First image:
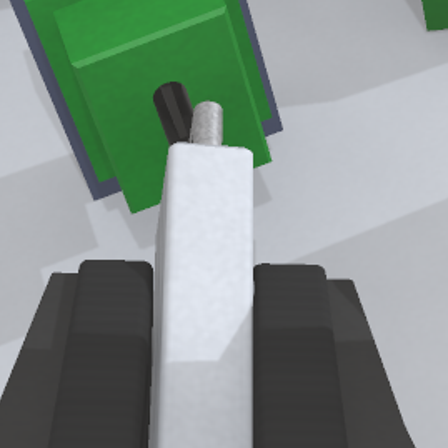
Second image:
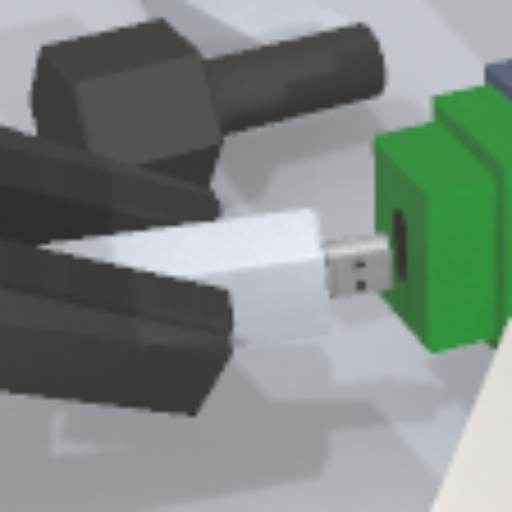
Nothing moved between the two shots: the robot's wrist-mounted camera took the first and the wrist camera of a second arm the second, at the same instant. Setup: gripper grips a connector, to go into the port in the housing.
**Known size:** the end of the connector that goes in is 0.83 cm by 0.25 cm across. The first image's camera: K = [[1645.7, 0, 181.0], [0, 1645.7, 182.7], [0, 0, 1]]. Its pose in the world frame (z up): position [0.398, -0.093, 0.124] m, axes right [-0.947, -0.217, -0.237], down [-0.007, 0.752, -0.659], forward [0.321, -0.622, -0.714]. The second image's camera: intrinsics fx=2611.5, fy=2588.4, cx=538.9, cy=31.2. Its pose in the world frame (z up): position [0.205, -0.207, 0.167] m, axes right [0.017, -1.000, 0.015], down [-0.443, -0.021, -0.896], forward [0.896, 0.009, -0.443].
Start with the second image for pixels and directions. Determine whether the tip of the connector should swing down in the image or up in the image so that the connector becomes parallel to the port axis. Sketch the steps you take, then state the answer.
Tip at (390, 261)
10 mm back along its center line: (296, 274)
If it were straight, that would be at (303, 283)
The difference has a component of 9.9 px up in the image
At about 9.39 px/mm, that's 9.9 / 9.39 = 1.1 mm
Its back end leans asin(1.1 / 10) = 6° that way, so its tip points down in the image
=> up
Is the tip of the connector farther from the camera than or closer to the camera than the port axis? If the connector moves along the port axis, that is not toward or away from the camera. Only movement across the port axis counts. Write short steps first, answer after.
The second image: tip at (390, 261), port at (400, 245)
The first image: tip at (204, 129), port at (177, 117)
Let g be the gap along the axis, d the offset away from the second image's camera, and s the offset downward in the second image
s ≈ 1.5 mm
In the second image it looks 1.5 mm out along the axis: 0.94 g + 0.35 d = 1.5
In the first image it looks 1.9 mm across the axis (right is positive): -0.85 d + 0.52 s = 1.9
Solving: g = 2.1 mm, d = -1.3 mm
=> closer
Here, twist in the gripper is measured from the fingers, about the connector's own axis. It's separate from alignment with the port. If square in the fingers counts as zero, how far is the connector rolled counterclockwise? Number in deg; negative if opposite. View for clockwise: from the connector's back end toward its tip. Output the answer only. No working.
-5
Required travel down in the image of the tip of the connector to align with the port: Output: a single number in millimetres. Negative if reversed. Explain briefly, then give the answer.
Tip at (390, 261), port at (400, 245)
Gap along the axis ≈ 2.1 mm
Pushed straight in, it lands at (407, 257)
Its miss has a component of 13.5 px down in the image
Scale that way ≈ 9.25 px/mm
Offset = 13.5 / 9.25 = 1.5 mm
=> -1.5
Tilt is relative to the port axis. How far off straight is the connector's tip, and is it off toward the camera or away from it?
18°, toward the camera
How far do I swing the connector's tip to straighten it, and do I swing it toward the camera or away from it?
18°, away from the camera
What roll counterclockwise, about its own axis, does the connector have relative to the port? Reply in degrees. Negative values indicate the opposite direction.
-19
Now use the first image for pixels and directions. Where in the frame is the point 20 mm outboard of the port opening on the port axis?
(241, 273)
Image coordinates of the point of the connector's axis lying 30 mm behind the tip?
(198, 424)
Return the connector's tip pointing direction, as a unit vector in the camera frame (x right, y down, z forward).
[0.03, -0.79, 0.61]
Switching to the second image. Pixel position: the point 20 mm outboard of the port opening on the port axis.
(226, 288)
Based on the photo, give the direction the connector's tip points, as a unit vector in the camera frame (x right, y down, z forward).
[0.98, -0.13, 0.11]
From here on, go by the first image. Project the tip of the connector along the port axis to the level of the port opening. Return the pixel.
(198, 114)
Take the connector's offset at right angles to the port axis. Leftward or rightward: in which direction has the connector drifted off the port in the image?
Rightward
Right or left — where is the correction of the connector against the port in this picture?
Left
